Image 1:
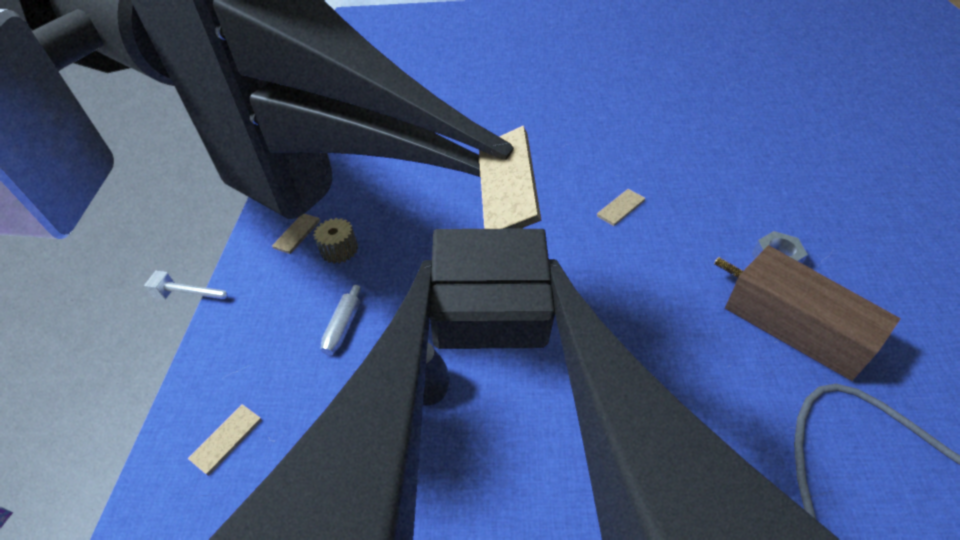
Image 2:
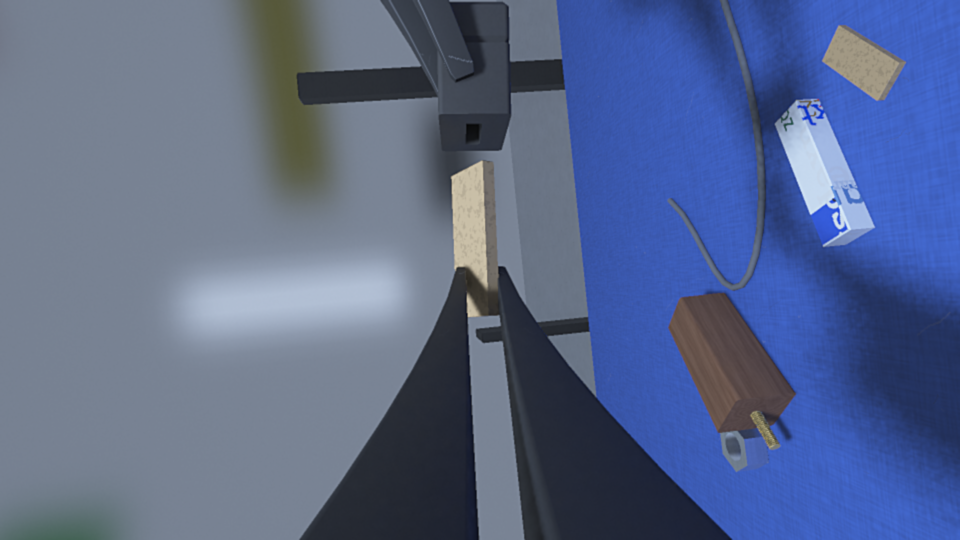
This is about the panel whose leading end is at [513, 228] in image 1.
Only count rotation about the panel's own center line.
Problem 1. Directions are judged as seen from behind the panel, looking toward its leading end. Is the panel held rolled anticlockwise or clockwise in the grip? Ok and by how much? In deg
29° clockwise
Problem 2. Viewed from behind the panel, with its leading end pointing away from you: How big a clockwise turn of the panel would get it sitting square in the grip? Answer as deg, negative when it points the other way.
-29
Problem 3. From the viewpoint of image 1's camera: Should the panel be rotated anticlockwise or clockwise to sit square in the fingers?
Clockwise
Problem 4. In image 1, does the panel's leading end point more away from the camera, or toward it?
Toward
